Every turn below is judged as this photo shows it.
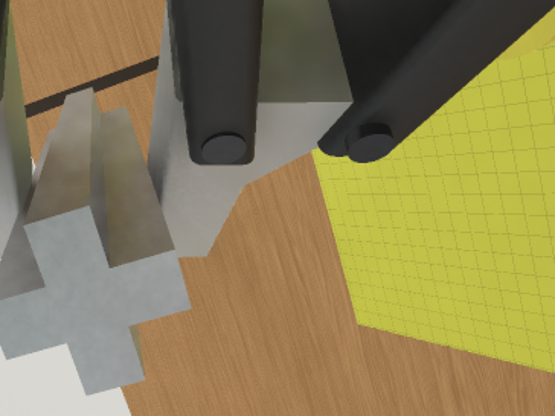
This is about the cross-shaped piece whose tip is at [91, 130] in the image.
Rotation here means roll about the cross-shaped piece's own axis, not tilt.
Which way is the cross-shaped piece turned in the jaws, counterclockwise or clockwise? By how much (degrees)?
counterclockwise, 17°
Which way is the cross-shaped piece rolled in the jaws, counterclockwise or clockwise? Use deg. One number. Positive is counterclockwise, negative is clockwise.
17
